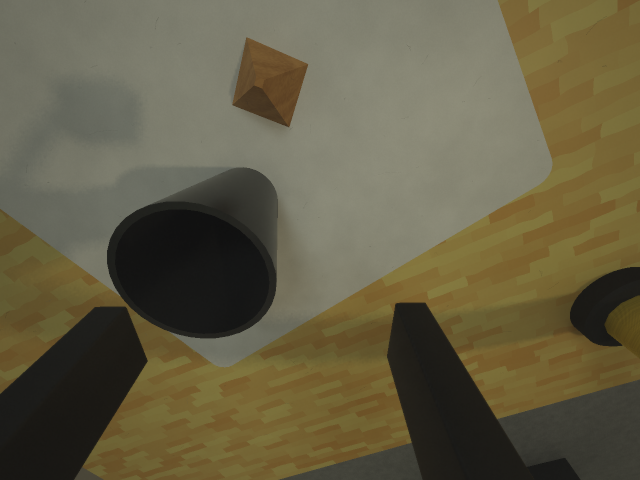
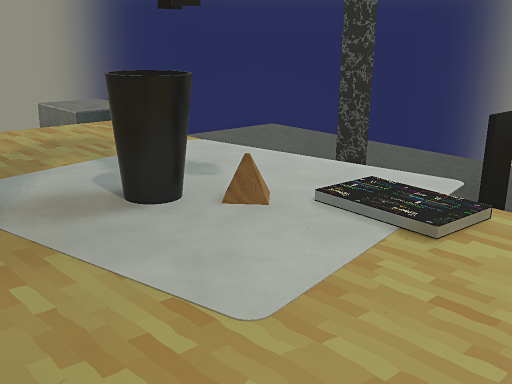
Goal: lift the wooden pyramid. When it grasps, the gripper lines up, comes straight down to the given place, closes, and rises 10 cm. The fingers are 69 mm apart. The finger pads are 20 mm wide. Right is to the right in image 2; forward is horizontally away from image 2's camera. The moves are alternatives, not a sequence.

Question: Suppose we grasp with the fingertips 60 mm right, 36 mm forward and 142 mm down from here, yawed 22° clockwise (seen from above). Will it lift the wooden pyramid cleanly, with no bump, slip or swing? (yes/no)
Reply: yes

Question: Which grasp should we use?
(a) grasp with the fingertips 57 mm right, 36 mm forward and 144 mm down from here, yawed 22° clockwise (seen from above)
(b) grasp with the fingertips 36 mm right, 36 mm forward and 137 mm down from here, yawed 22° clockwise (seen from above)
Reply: (a)

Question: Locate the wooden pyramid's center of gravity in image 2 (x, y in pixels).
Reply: [246, 185]

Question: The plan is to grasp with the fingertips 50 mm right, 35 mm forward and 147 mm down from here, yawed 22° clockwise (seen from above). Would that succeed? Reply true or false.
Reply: true

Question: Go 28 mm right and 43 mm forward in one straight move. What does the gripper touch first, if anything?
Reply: Nothing

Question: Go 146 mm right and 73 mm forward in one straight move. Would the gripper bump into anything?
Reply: No

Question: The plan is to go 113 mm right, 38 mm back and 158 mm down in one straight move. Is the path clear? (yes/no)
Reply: yes
